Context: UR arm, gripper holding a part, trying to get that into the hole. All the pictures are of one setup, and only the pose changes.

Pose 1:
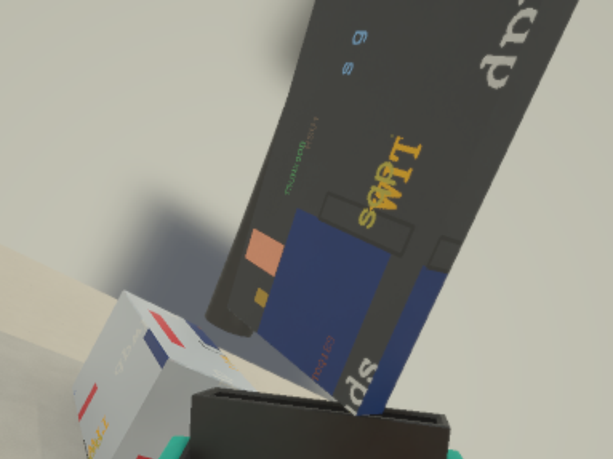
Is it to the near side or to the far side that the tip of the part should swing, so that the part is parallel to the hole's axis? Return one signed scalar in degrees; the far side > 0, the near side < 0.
-16

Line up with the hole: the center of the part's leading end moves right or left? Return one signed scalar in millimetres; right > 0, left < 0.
7.7

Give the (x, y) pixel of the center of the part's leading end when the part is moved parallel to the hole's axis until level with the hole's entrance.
(290, 400)

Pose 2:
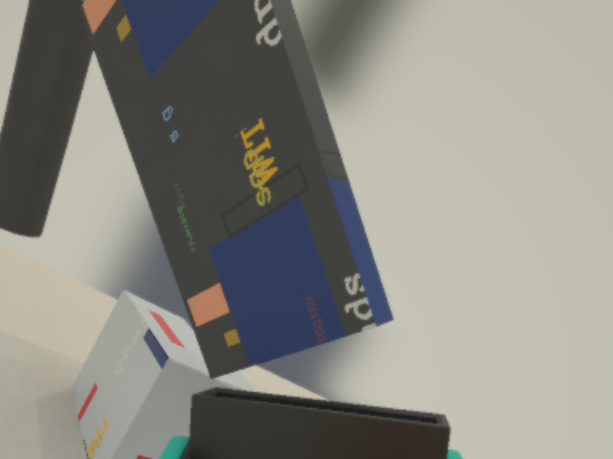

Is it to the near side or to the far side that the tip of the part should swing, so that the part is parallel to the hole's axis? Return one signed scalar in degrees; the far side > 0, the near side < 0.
2

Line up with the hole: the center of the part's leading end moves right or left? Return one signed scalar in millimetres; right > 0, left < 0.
8.6

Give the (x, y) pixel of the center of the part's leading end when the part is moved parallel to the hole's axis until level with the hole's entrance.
(287, 399)

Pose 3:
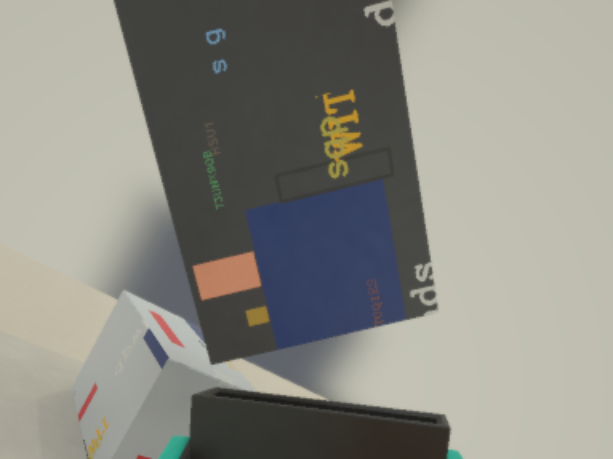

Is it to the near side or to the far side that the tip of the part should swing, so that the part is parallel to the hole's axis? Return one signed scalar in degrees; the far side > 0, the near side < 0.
-7

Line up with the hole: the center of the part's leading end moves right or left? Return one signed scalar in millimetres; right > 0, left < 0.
0.6

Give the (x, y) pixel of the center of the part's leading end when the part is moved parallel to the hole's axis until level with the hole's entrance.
(315, 403)

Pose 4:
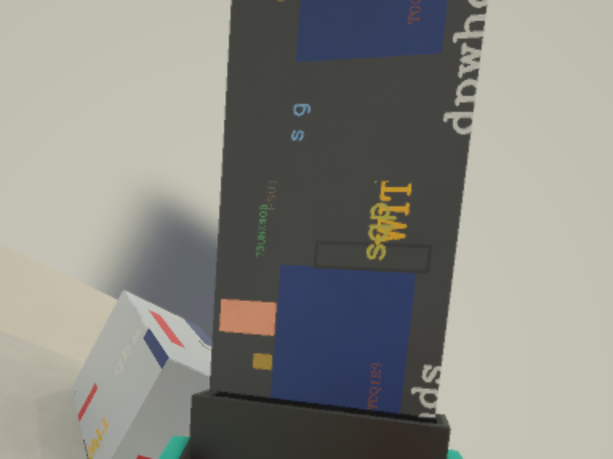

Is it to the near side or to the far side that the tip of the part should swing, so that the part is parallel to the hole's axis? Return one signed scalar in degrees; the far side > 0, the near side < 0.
0

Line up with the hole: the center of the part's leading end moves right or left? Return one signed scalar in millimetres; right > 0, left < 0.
0.0

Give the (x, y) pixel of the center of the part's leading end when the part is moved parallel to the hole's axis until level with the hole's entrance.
(318, 404)

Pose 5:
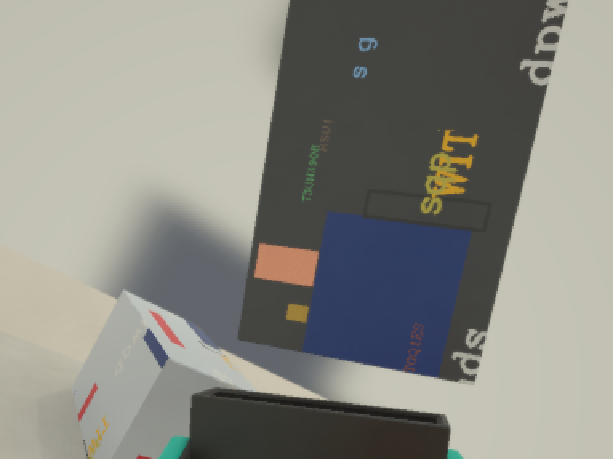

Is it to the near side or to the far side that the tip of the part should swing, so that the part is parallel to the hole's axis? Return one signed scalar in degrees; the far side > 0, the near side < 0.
-1

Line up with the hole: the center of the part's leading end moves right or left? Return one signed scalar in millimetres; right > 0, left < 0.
-7.5

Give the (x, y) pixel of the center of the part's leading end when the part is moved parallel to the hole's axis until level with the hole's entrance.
(346, 408)

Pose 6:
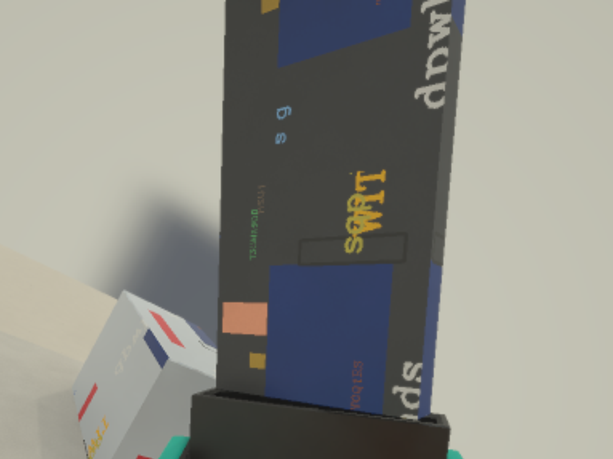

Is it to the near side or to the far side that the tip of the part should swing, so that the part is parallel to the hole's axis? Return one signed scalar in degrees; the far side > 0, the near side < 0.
0

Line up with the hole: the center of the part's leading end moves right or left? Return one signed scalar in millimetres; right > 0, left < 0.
1.7

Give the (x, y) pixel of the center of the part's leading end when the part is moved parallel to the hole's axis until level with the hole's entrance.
(311, 405)

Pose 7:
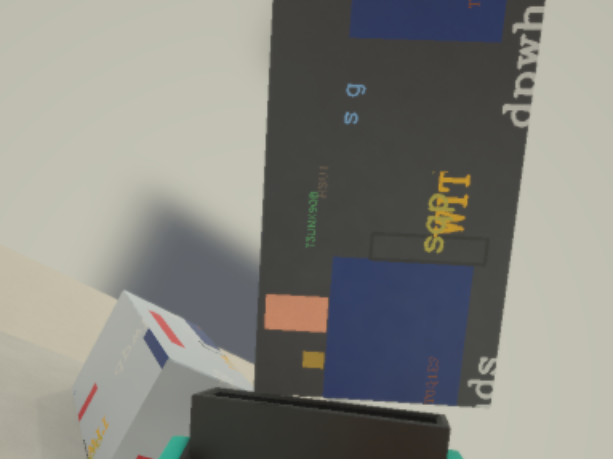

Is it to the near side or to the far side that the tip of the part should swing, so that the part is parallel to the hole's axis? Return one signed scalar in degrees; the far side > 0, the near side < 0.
-2

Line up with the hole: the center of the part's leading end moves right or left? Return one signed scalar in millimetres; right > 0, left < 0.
-13.0

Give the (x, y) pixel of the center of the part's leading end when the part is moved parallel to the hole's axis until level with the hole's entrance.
(366, 409)
